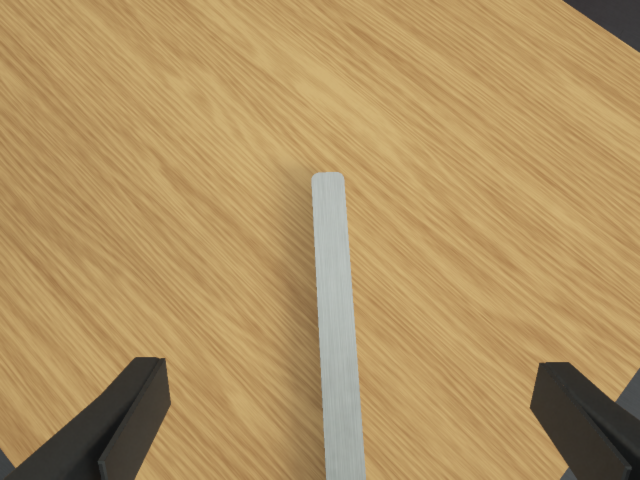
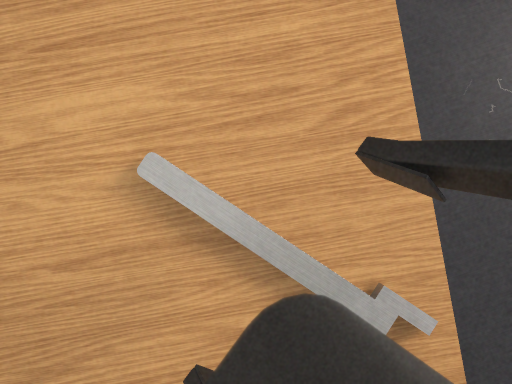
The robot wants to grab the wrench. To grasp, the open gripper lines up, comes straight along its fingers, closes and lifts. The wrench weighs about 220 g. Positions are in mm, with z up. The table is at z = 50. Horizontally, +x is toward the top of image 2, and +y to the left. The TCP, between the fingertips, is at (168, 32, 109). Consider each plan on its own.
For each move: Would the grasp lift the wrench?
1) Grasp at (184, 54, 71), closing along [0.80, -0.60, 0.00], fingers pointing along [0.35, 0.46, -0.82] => No.
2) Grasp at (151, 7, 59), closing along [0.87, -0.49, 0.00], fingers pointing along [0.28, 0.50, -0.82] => Yes.
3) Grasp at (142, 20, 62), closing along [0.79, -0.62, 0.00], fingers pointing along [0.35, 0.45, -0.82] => Yes.
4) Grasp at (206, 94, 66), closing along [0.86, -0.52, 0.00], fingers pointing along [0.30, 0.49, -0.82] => No.
